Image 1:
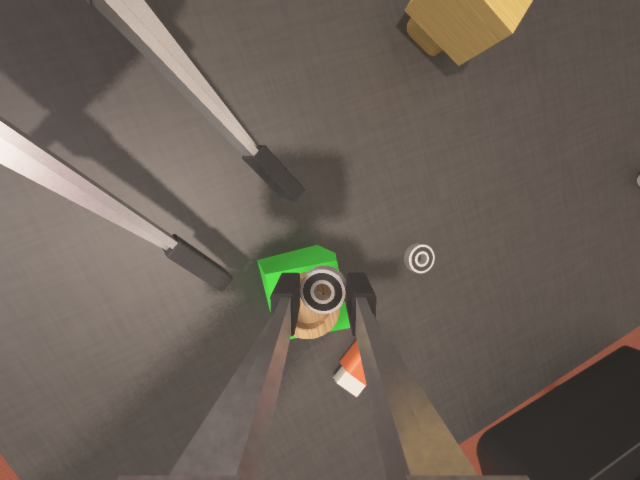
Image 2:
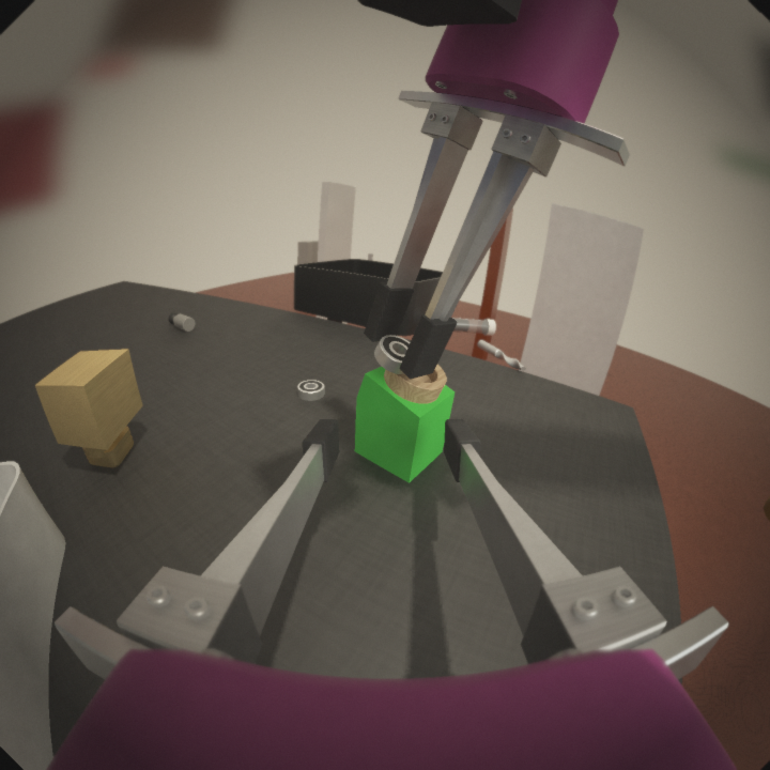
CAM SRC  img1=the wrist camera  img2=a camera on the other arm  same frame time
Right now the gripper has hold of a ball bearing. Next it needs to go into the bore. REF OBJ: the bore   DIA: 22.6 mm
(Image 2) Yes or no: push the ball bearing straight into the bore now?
No. Tilt the ball bearing's rear end 7° left and 5° away from the camera, pivoting on its leading end. Shift the ball bearing 15 mm right and 5 mm away from the camera. Then push it straight in.
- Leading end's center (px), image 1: [324, 287]
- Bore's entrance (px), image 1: [307, 309]
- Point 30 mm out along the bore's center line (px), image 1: [303, 337]
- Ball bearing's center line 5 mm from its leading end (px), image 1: [323, 290]
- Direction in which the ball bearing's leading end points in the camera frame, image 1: [0.14, -0.19, 0.97]
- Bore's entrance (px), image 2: [418, 368]
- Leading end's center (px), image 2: [393, 359]
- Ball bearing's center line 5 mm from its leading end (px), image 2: [397, 352]
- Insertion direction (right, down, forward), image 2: [-0.32, 0.74, 0.59]
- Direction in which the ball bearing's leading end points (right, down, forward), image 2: [-0.40, 0.64, 0.65]
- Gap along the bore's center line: 2 mm
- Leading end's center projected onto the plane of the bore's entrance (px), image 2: [392, 362]
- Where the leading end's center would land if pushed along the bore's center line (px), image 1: [324, 285]

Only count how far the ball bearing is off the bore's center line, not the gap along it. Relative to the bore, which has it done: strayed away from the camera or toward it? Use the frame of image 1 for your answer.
toward
